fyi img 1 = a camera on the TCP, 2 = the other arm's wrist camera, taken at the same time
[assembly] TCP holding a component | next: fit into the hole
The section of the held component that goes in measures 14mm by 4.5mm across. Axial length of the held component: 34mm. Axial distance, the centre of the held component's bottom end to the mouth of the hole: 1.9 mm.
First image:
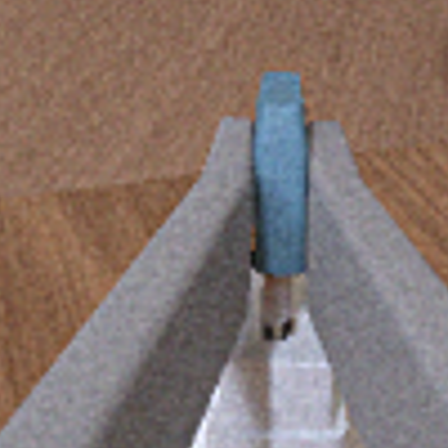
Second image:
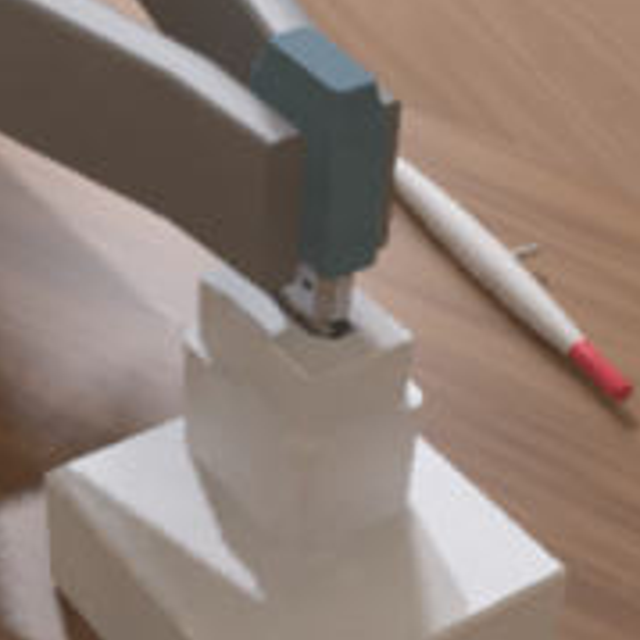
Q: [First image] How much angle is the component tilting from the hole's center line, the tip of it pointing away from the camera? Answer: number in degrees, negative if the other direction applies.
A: 0

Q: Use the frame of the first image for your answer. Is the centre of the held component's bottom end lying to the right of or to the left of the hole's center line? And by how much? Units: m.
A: 0.000 m
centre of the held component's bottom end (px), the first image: (277, 300)
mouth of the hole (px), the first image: (277, 311)
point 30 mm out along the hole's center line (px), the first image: (282, 125)
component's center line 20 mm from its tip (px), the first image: (280, 176)
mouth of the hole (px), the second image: (305, 305)
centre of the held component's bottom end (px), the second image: (304, 293)
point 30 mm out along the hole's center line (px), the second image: (318, 104)
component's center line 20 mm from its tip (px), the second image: (314, 162)
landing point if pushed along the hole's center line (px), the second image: (304, 304)
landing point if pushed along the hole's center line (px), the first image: (277, 312)
